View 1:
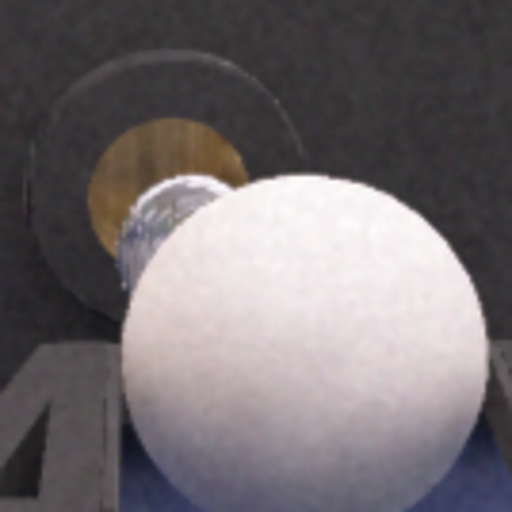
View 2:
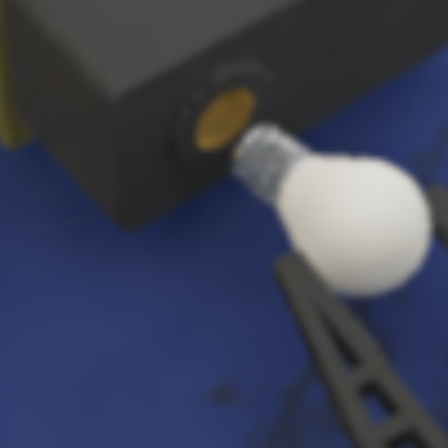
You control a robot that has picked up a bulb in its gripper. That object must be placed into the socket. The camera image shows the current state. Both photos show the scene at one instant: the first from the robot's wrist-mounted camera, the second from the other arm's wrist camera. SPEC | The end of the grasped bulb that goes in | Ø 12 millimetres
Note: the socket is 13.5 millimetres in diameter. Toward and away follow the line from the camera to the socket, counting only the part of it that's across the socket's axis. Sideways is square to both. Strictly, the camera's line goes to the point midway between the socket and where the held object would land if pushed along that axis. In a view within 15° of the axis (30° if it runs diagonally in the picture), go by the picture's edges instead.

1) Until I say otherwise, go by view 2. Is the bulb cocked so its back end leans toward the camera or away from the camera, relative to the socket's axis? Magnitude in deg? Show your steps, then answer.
Leading end at (252, 151)
30 mm back along its center line: (374, 237)
If it were straight, that would be at (357, 250)
The difference has a component of 5.5 px away from the camera
At about 2.44 px/mm, that's 5.5 / 2.44 = 2.3 mm
Its back end leans asin(2.3 / 30) = 4° that way, so its leading end points toward the camera
Answer: 4° away
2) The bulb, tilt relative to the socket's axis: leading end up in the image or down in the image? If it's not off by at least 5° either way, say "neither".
Down
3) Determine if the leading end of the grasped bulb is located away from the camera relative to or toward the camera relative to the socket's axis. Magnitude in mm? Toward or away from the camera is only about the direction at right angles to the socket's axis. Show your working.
View 2: leading end at (252, 151), socket at (224, 119)
View 1: leading end at (185, 244), socket at (169, 197)
Let g be the gap along the axis, d the offset away from view 2's camera, and s the offset downward in view 2
s ≈ 0.7 mm
In view 2 it looks 7.9 mm out along the axis: 0.84 g + 0.54 d = 7.9
In view 1 it looks 3.9 mm out along the axis: 0.31 g + 0.95 d + 0.03 s = 3.9
Solving: g = 8.6 mm, d = 1.3 mm
Answer: 1.3 mm away
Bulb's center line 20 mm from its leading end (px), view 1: (269, 326)
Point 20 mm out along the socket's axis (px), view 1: (209, 271)
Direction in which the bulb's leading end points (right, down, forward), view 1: [-0.27, -0.36, 0.89]
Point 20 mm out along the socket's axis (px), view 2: (291, 182)
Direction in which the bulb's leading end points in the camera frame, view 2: [-0.78, -0.47, 0.41]
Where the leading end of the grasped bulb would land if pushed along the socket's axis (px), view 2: (224, 124)
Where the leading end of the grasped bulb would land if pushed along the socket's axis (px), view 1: (168, 213)
